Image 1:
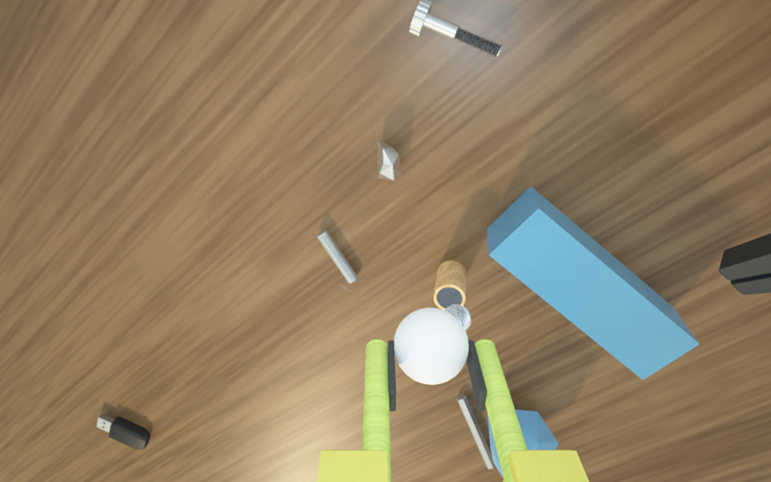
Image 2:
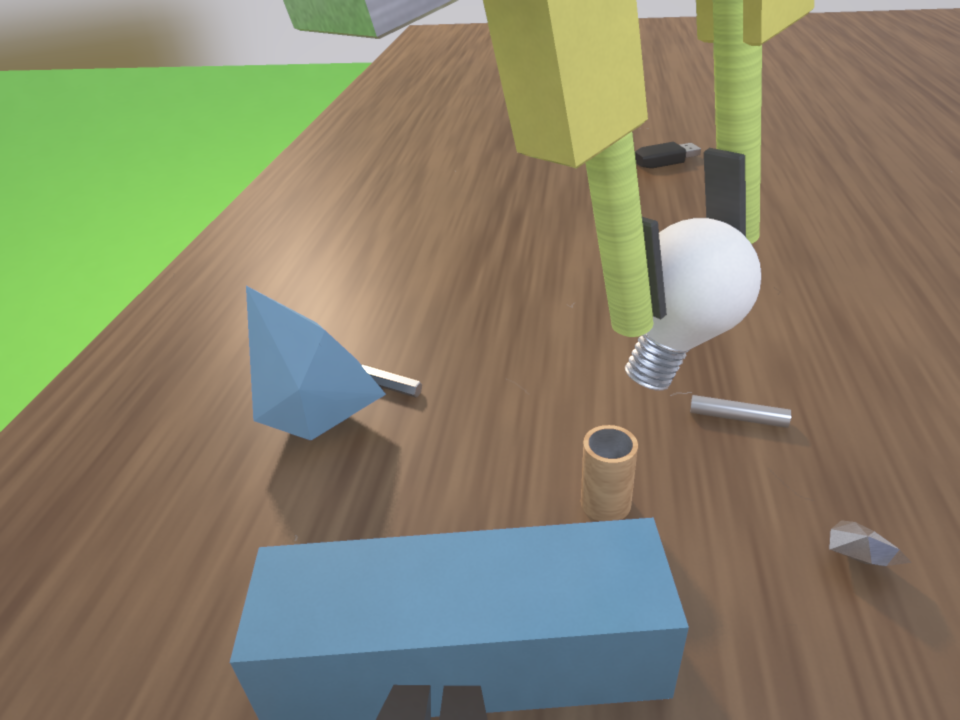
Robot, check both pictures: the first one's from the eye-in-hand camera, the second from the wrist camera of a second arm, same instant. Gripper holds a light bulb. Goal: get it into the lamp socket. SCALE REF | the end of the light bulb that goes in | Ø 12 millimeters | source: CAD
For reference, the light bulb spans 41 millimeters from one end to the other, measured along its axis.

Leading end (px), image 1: x=458, y=316
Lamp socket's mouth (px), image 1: x=449, y=298
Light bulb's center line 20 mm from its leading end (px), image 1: x=439, y=336
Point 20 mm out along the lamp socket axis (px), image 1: x=447, y=321
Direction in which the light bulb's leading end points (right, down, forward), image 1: [0.50, -0.23, 0.83]
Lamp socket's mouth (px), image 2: x=610, y=443
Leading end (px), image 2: x=646, y=377
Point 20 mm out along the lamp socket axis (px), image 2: x=614, y=390
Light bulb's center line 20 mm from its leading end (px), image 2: x=681, y=308
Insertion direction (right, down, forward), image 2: [0.06, 0.80, 0.60]
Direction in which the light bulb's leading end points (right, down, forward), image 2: [-0.30, 0.82, 0.48]
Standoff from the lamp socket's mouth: 34.4 mm
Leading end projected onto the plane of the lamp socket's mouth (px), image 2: x=635, y=474
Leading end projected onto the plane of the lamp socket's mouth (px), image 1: x=460, y=276

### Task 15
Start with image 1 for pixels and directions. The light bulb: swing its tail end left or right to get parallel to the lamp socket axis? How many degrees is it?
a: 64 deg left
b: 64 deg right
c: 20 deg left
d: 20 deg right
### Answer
d

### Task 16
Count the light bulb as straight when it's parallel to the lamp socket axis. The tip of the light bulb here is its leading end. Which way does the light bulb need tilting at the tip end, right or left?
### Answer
Left

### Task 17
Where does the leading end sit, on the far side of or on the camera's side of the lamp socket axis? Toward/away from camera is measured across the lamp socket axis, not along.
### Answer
Camera's side

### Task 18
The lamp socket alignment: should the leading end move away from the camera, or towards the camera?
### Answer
Away

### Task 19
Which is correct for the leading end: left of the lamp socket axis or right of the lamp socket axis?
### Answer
Right

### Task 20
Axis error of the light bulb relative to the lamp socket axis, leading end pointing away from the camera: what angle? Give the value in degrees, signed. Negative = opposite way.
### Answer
9

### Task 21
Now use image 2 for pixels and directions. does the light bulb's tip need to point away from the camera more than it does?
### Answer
yes

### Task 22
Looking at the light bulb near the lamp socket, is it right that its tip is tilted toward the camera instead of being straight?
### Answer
Yes
